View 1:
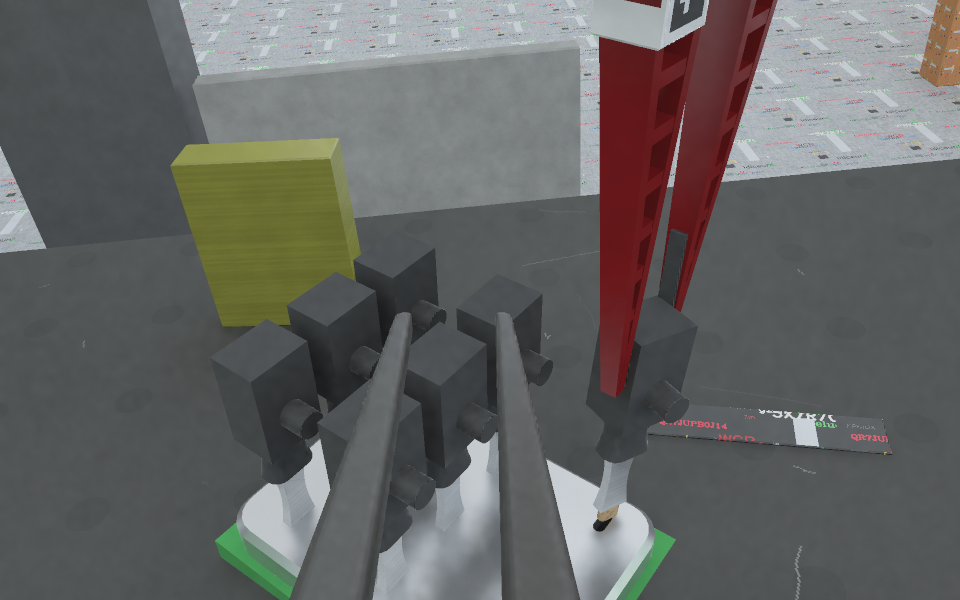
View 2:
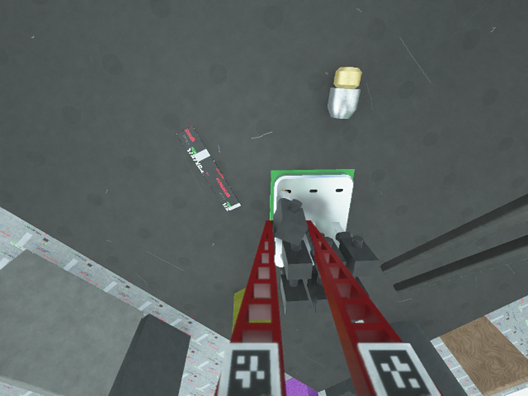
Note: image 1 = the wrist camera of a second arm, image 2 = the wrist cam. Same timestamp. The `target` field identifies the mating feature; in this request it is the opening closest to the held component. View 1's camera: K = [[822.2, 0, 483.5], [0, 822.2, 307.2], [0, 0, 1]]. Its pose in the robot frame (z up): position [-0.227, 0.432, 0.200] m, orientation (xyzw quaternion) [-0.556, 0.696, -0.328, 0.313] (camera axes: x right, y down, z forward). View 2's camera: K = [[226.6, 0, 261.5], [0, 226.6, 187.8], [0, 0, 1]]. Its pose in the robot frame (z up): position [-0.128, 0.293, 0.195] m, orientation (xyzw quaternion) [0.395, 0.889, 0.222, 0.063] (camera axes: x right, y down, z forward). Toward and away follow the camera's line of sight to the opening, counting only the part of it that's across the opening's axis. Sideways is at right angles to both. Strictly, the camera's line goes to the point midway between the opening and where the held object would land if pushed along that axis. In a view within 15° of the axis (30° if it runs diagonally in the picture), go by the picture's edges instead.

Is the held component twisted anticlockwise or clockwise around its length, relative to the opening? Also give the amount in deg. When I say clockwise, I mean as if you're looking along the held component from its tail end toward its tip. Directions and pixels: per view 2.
22° clockwise
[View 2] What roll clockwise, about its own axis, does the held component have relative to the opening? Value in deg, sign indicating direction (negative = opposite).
+22
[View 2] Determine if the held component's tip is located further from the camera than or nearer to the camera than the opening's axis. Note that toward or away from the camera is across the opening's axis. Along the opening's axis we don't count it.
Nearer
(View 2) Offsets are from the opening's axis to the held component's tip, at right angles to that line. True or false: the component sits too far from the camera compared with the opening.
False
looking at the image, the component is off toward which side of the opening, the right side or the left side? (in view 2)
the left side
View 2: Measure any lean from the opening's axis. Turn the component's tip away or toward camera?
toward
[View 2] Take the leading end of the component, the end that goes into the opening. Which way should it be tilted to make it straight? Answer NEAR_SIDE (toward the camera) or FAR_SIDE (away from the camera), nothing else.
NEAR_SIDE
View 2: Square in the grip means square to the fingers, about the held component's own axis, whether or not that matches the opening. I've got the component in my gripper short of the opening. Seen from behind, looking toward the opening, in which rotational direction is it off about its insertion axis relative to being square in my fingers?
Clockwise
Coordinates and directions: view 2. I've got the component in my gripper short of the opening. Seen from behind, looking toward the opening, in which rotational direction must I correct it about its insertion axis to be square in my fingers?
Counter-clockwise
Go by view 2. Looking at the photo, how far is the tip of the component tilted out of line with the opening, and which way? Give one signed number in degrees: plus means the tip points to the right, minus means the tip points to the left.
5°
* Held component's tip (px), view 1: [606, 515]
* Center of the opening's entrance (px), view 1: [602, 521]
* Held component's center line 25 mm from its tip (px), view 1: [620, 451]
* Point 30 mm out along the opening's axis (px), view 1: [611, 450]
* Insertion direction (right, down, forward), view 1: [0.01, 0.78, 0.63]
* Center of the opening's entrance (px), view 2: [287, 191]
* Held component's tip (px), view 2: [284, 191]
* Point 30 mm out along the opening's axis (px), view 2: [293, 206]
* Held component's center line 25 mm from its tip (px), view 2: [286, 203]
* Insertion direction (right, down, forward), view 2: [-0.06, -0.38, 0.92]
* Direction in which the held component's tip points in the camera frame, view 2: [0.04, -0.36, 0.93]
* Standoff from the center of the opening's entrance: 0.5 mm
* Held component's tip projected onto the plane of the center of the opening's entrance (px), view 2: [284, 191]
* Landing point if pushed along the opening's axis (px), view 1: [606, 516]
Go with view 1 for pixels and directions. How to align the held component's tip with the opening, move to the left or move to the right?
Left
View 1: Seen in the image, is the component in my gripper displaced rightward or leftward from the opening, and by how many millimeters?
Rightward, 1.0 mm
